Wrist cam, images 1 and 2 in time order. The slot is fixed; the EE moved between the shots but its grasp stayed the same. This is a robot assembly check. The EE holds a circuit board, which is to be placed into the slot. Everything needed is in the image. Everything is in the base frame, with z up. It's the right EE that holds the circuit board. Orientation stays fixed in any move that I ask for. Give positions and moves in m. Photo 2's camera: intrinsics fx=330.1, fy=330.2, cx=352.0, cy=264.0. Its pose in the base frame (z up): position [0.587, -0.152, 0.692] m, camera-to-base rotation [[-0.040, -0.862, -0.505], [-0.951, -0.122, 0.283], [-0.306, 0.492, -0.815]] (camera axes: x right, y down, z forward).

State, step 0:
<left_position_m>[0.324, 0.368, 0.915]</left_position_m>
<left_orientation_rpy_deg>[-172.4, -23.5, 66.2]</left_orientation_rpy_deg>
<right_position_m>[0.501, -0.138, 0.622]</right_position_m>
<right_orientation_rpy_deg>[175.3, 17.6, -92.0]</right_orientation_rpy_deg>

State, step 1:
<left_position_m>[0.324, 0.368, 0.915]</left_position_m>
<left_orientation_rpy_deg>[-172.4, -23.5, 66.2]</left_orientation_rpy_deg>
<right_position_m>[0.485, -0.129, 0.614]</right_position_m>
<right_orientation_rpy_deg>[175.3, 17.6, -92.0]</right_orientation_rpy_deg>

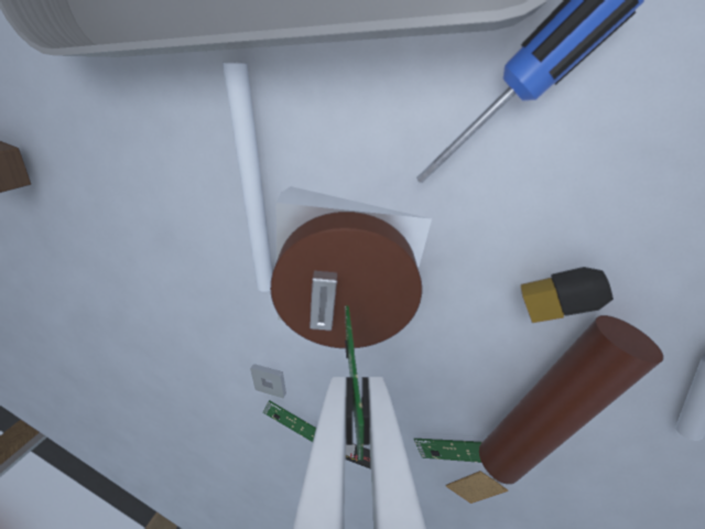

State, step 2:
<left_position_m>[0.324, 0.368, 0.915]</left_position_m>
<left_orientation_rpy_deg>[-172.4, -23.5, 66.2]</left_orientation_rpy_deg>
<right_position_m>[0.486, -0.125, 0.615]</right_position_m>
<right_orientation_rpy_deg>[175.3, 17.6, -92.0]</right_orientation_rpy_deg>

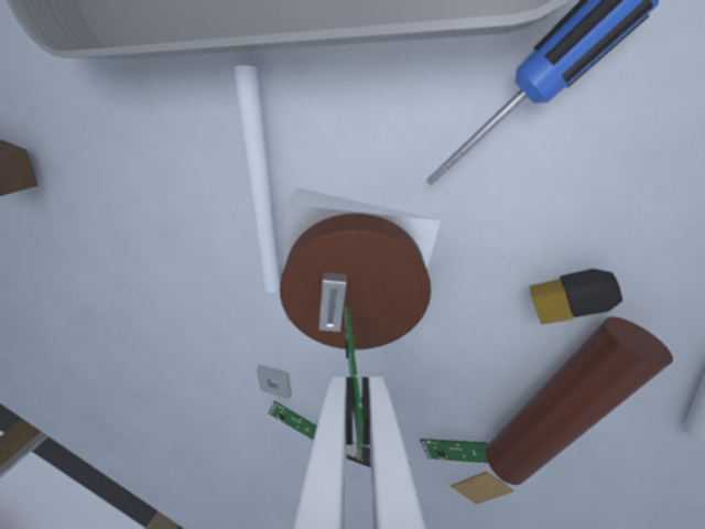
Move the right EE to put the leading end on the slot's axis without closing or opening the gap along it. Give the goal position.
[0.488, -0.118, 0.617]
